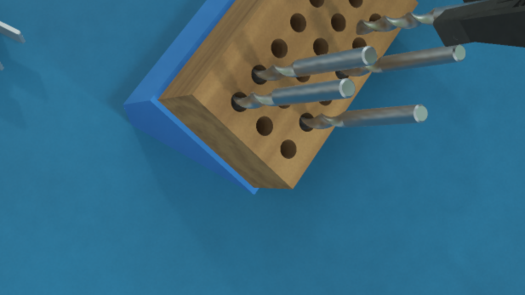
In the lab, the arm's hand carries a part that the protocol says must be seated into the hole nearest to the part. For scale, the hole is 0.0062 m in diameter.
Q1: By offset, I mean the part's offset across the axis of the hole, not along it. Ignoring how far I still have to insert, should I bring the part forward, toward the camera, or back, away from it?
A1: I should bring it forward.
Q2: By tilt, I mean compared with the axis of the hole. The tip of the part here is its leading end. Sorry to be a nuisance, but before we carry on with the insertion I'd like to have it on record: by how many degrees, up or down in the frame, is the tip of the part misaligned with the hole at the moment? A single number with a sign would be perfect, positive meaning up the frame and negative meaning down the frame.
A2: +2°
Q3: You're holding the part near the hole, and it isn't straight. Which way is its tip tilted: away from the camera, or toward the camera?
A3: away
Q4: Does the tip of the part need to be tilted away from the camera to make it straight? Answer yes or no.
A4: no
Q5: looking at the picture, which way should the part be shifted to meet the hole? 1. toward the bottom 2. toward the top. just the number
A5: 2
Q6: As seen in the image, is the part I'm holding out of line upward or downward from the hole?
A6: downward
